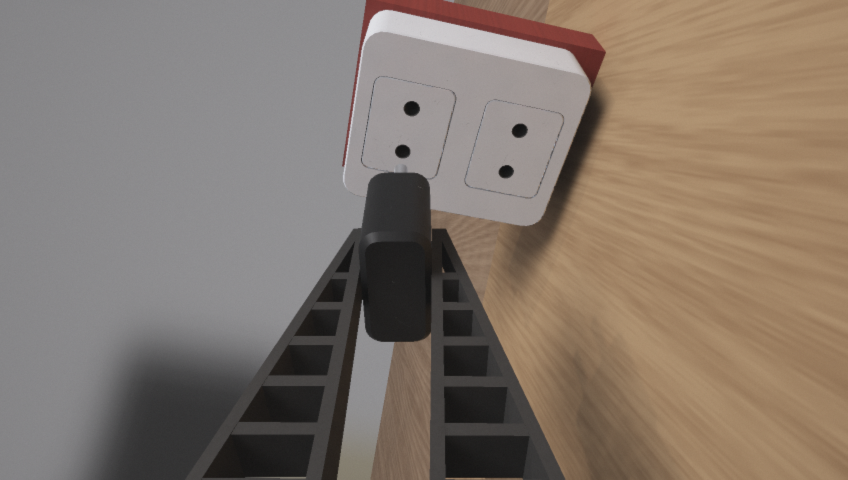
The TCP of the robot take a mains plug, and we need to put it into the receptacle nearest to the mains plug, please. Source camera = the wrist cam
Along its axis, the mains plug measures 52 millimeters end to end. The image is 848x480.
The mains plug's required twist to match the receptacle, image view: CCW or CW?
CW

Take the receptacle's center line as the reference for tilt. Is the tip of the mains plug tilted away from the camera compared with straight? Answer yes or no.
yes

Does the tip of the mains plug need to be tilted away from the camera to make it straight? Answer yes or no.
no

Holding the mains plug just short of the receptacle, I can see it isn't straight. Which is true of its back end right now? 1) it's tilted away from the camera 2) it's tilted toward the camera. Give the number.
2
